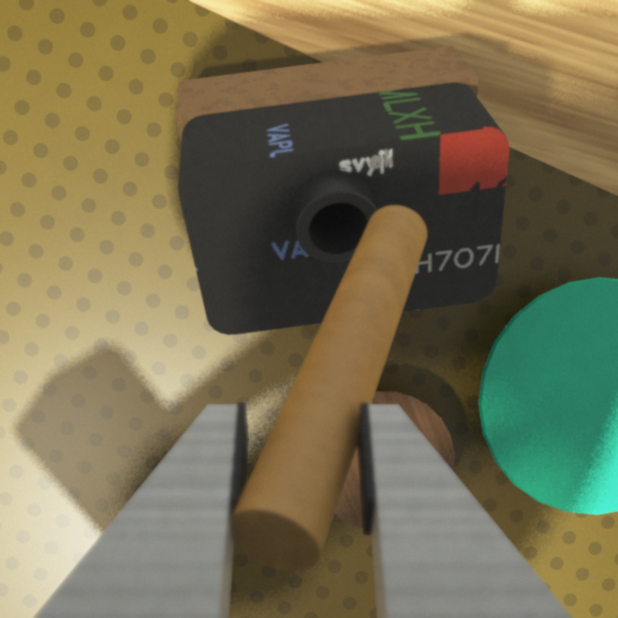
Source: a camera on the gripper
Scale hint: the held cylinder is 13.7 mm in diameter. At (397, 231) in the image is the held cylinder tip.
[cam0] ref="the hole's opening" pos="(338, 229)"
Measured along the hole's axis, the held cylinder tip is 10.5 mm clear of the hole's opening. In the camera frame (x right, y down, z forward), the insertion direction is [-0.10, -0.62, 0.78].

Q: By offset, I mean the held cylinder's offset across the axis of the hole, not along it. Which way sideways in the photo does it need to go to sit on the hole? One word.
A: left
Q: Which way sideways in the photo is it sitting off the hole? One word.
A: right
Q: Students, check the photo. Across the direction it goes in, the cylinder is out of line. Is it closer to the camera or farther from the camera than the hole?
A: Closer
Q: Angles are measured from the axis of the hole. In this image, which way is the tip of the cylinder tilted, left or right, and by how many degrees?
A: Right, 22 degrees
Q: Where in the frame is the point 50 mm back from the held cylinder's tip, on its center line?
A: (339, 375)
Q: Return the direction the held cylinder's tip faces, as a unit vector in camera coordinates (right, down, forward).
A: [0.30, -0.60, 0.74]
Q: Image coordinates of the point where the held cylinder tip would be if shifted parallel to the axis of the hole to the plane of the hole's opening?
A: (388, 208)
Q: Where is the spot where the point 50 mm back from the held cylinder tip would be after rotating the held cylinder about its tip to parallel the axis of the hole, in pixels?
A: (454, 381)
